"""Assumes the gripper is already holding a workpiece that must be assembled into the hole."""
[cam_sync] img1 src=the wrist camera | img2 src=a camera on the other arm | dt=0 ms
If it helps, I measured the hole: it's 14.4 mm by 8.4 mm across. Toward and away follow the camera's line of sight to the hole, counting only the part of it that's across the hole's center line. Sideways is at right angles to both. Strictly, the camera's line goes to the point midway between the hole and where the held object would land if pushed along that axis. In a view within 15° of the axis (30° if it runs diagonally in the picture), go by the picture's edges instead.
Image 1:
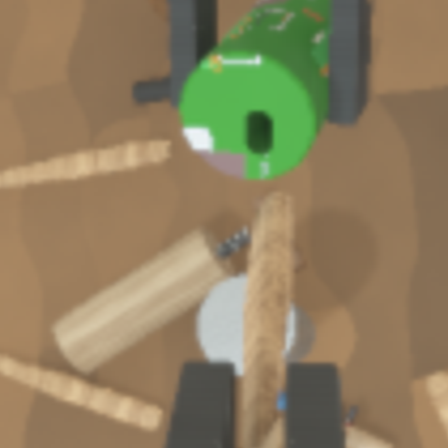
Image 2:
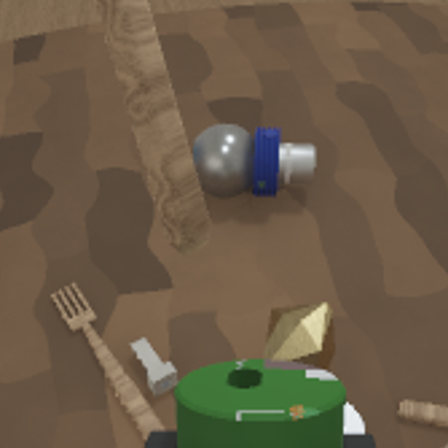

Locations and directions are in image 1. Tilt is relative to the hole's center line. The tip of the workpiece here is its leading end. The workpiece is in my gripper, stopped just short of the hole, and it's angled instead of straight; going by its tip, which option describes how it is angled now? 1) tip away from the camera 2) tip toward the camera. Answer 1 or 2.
1
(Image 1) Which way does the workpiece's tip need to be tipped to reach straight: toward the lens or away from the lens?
Toward the lens, by 17°.
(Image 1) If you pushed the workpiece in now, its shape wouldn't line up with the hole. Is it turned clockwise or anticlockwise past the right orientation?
It's turned clockwise past it.
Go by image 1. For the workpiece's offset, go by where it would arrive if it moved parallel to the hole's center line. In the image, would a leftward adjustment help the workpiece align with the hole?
Yes
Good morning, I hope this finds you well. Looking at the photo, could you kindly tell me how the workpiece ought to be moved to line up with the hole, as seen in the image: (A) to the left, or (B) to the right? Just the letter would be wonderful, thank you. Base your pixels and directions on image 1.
A
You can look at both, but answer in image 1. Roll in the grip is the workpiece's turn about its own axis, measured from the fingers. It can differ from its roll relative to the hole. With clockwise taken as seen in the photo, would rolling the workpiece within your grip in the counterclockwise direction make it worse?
No
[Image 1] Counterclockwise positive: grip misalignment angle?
-27°
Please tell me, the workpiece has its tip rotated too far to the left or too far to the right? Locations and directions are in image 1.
Too far to the left.
